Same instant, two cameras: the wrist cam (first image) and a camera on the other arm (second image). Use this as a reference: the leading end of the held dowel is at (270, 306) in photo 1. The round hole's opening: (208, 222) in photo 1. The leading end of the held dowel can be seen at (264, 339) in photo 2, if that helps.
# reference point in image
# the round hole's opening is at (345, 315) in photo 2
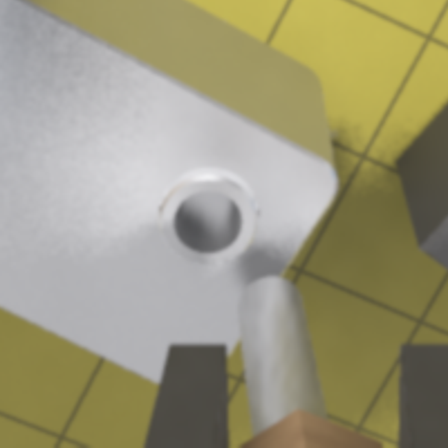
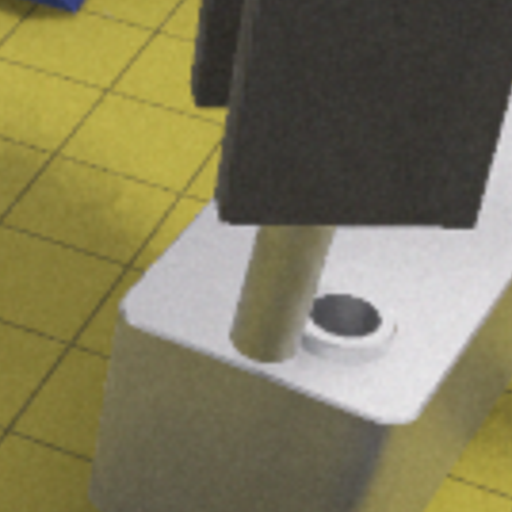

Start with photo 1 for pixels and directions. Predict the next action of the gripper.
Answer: Tilt the held dowel's rear end 3.8° left, pivoting on its tip. Shift the held dowel 7.2 mm left and 9.9 mm closer to the camera. Then slide it straight in.
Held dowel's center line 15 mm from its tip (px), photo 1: (282, 381)
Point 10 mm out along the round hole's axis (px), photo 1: (205, 267)
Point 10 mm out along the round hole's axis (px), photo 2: (364, 242)
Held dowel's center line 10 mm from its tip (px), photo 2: (284, 269)
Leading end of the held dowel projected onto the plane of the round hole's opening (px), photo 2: (261, 352)
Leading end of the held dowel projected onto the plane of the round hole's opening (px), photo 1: (269, 297)

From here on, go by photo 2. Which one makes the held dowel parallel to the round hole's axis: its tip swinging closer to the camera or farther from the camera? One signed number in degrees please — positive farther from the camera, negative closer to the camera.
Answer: -3.3

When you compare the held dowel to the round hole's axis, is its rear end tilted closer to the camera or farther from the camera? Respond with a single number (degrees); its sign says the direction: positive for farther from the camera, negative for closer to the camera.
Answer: -3.3
